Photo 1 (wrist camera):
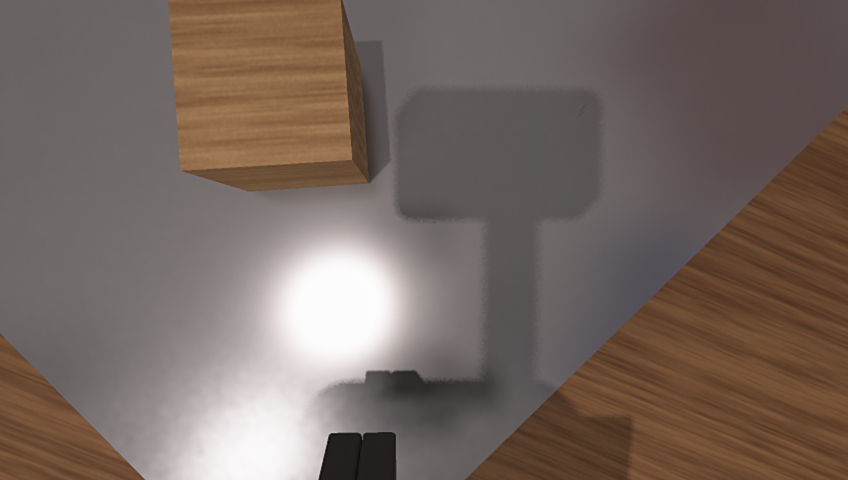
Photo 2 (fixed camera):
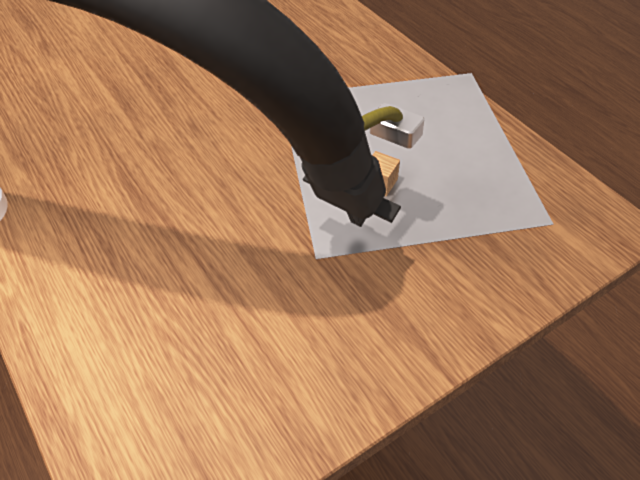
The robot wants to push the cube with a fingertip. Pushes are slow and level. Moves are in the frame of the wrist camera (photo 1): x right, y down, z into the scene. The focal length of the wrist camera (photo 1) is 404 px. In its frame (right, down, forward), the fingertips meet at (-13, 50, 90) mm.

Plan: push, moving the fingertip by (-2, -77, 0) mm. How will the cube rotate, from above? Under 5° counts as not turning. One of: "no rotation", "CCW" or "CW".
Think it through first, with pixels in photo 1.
The push goes from (363, 465) to (356, 121).
In photo 1, it goes mostly up.
The center of mass is at (286, 108). Projected to the push's height, it's at (276, 97).
The push's line passes right of the center of mass.
Pushing up, right of the center of mass, turns it counterclockwise.
Answer: CCW

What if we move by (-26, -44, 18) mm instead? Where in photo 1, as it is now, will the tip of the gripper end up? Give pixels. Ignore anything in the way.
(274, 261)
